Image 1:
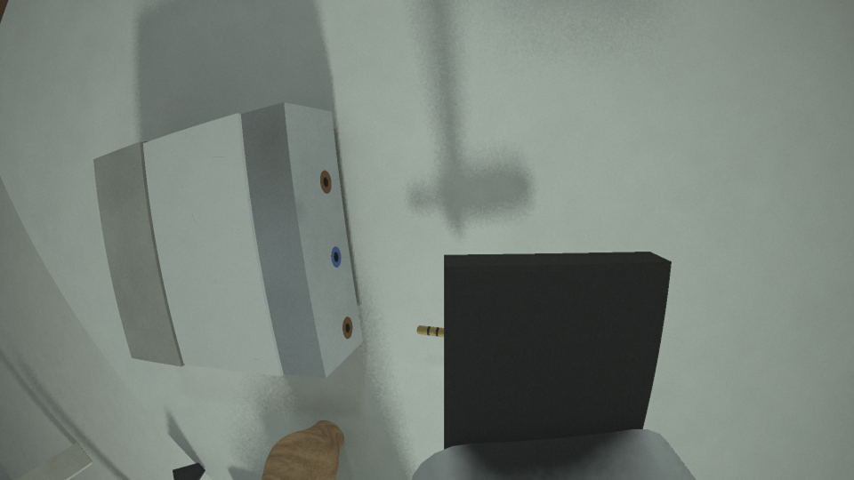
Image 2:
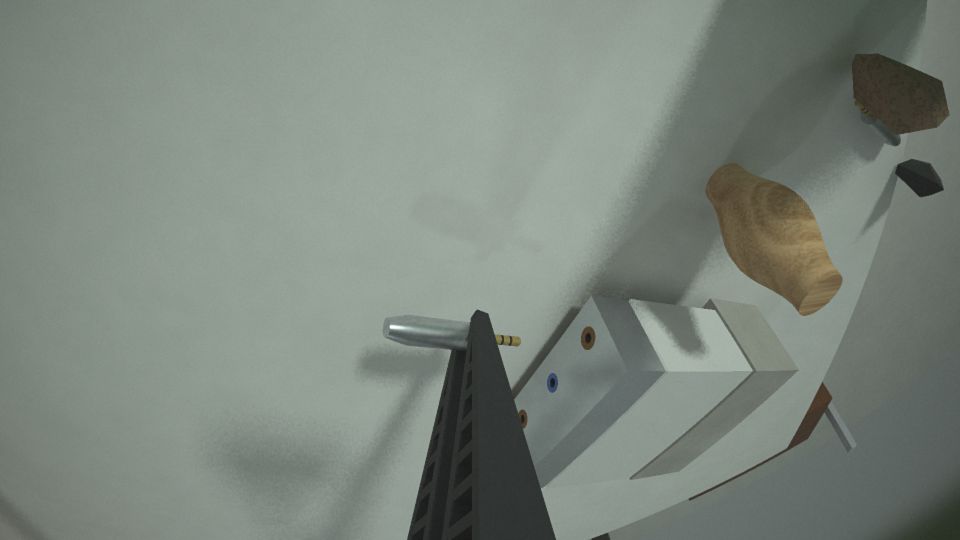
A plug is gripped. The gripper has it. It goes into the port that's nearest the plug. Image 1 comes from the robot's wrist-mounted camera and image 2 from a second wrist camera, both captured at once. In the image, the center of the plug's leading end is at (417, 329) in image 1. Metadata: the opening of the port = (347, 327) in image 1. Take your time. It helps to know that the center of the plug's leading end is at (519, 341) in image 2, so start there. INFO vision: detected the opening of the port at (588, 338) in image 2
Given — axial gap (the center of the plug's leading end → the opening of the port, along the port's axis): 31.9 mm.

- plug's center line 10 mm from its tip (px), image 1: (442, 332)
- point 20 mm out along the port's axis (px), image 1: (392, 327)
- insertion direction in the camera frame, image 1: [-0.96, 0.07, 0.27]
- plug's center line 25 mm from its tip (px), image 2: (457, 335)
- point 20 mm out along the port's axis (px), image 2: (545, 334)
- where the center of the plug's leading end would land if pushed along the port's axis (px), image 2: (590, 346)
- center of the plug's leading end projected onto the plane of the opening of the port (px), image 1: (343, 329)
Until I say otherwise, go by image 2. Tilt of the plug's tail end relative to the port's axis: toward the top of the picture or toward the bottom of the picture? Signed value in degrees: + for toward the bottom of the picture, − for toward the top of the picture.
-1
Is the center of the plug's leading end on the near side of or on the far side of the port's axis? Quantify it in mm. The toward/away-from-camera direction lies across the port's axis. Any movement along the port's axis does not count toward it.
2.0 mm to the near side
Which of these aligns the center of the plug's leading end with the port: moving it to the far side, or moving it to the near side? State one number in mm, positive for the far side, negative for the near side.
2.0
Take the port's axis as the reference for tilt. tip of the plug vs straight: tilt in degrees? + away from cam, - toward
+7°
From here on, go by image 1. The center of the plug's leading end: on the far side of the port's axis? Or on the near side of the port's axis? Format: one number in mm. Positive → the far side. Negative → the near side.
-3.6
